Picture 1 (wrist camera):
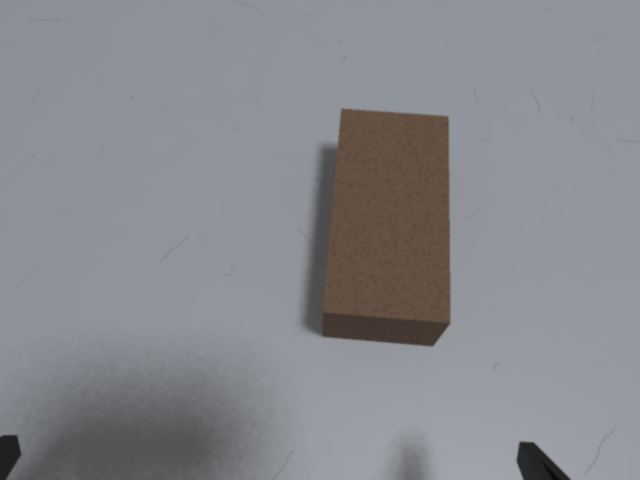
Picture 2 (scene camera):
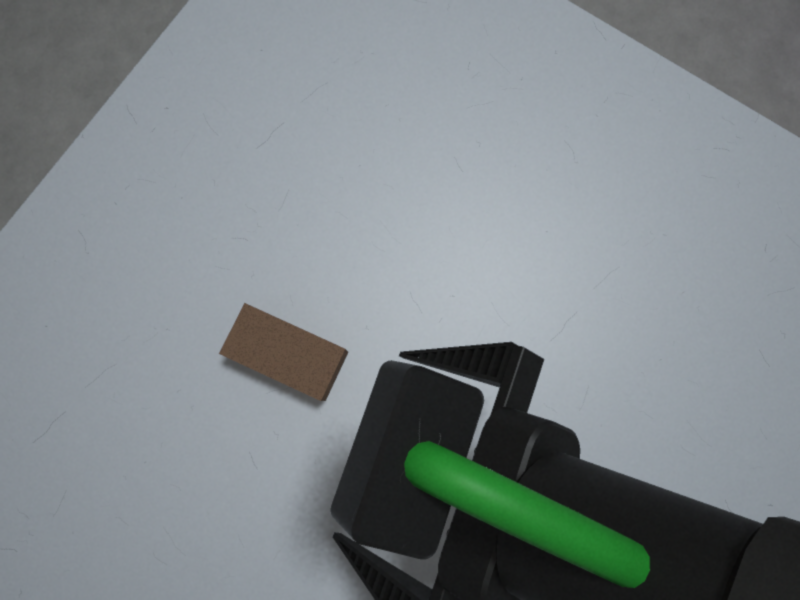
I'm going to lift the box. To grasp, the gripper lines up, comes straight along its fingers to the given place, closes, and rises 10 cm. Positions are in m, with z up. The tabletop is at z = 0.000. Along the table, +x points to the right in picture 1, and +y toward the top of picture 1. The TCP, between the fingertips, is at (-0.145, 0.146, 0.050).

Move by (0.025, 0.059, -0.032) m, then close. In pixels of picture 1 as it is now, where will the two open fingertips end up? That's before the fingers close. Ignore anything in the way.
(207, 234) and (537, 237)

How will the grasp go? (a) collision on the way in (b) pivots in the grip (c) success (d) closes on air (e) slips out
c
